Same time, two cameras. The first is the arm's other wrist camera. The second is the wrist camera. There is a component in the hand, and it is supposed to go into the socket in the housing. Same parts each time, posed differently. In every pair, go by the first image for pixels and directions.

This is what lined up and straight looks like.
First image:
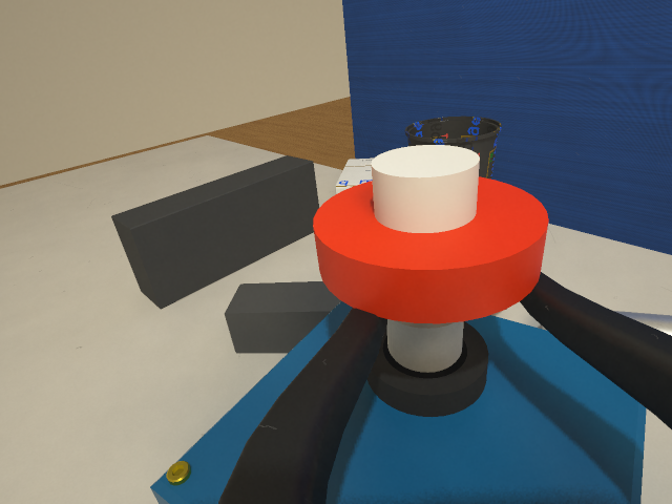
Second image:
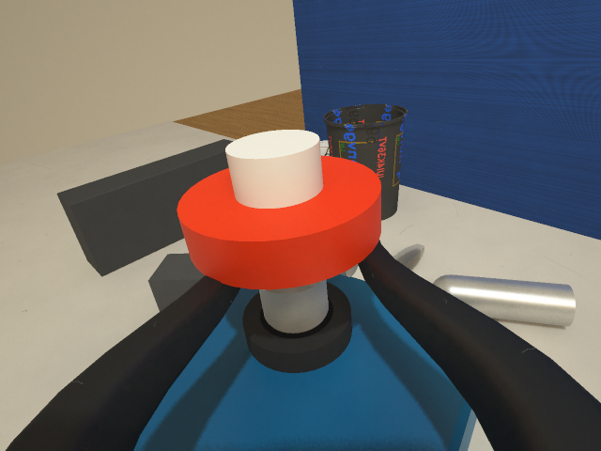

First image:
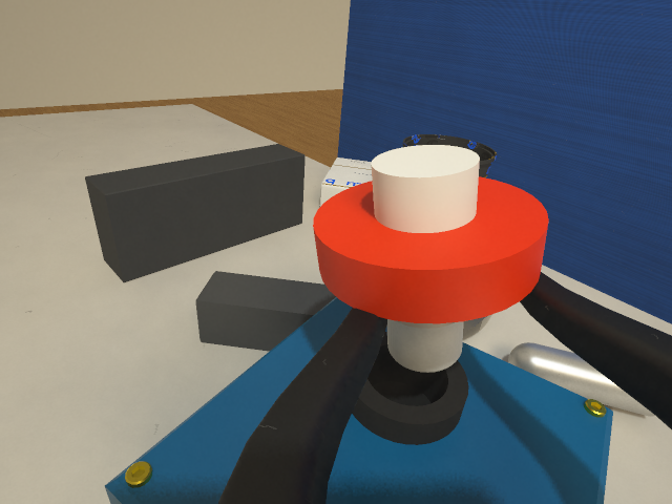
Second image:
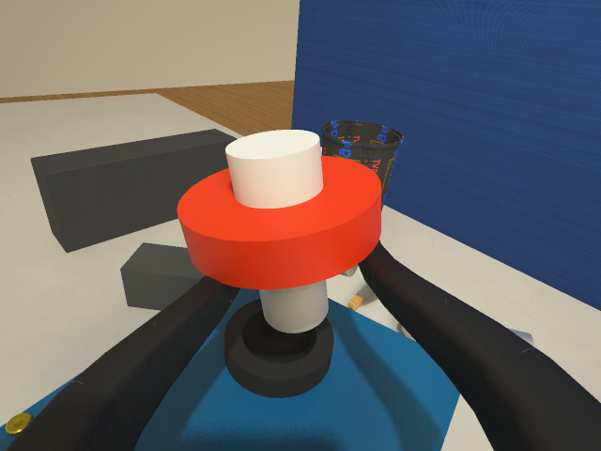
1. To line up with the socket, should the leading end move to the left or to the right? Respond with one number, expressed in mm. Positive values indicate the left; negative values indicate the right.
3.3
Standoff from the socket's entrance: 6.1 mm

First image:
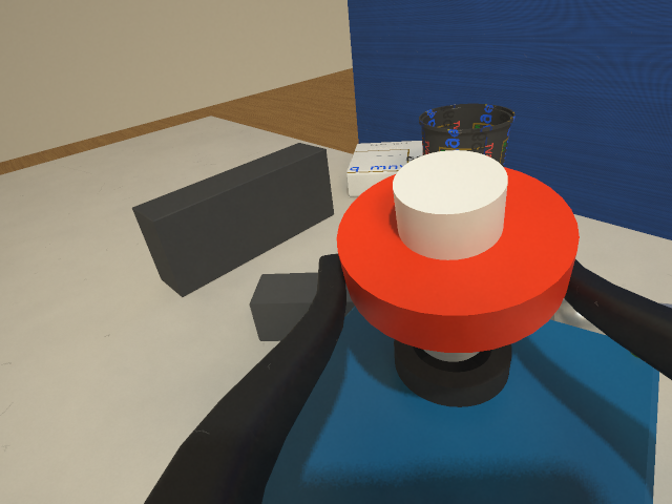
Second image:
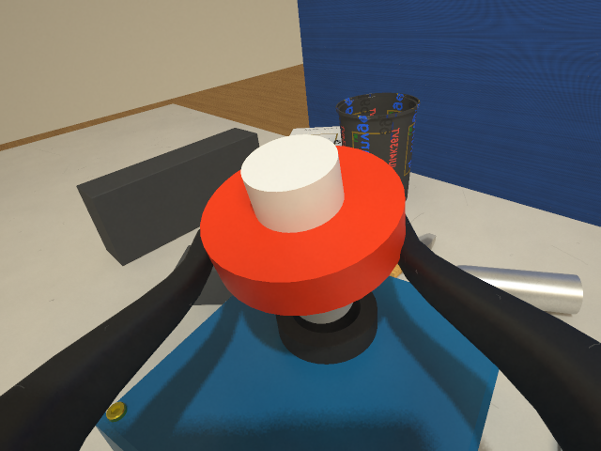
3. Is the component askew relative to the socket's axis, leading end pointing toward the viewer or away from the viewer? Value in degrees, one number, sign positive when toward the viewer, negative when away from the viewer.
-11
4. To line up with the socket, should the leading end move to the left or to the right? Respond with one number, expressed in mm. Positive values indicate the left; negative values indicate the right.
-0.3
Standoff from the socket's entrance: 4.3 mm

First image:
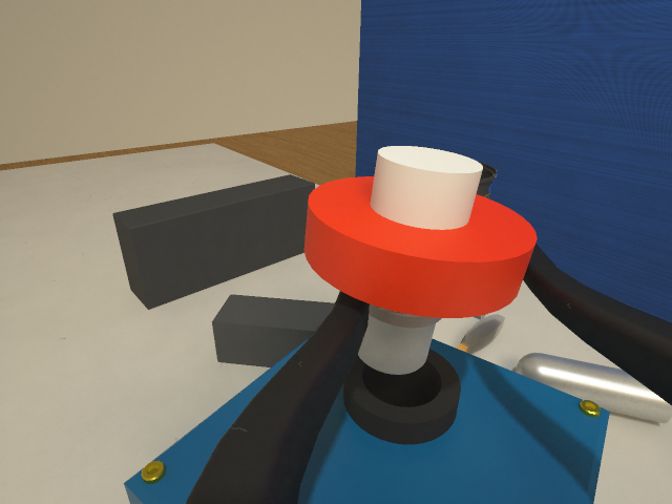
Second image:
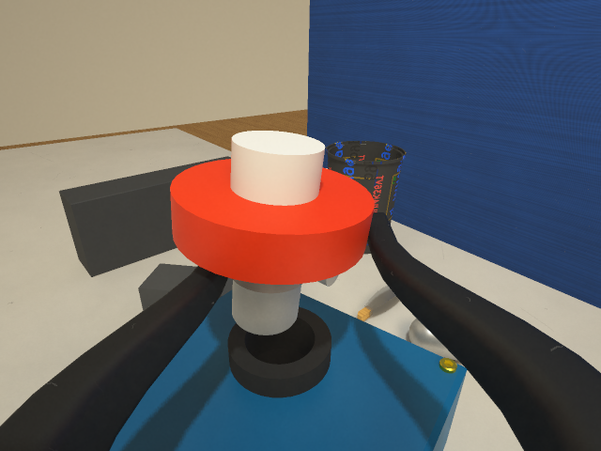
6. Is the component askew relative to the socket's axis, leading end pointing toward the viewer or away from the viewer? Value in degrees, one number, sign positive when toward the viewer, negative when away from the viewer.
1
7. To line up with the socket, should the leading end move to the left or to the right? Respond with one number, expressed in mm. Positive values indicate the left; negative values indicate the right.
-4.1
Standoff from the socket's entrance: 12.1 mm

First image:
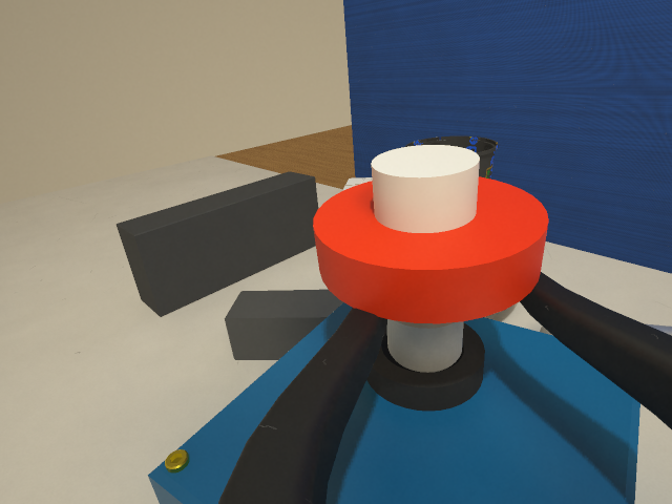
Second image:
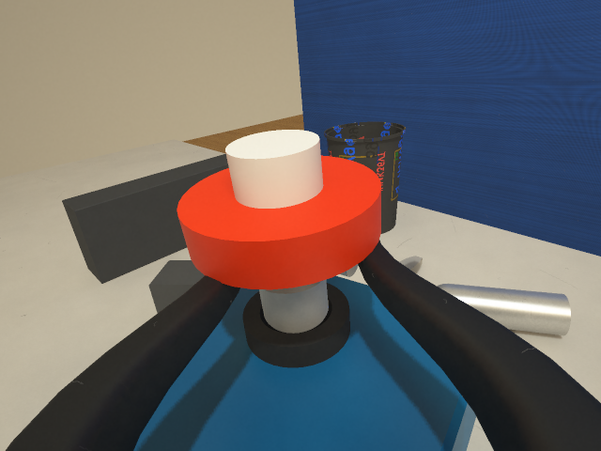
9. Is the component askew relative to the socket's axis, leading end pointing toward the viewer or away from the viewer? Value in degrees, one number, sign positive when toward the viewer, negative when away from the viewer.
-4
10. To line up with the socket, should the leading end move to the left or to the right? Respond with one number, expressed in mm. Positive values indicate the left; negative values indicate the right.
0.7
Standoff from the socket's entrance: 0.8 mm
